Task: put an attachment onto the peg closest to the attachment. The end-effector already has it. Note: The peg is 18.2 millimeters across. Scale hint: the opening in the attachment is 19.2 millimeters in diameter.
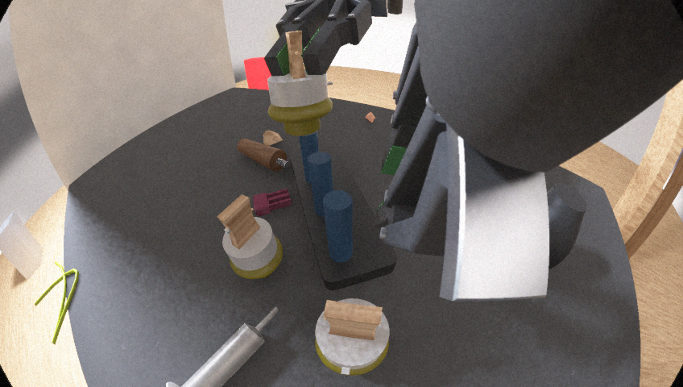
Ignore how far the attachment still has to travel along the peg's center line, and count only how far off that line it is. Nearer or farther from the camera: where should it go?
nearer

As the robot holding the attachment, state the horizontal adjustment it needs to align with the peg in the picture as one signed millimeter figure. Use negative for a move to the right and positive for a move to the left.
-9.9 mm

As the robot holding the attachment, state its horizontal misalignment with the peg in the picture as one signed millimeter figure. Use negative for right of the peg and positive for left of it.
+9.9 mm
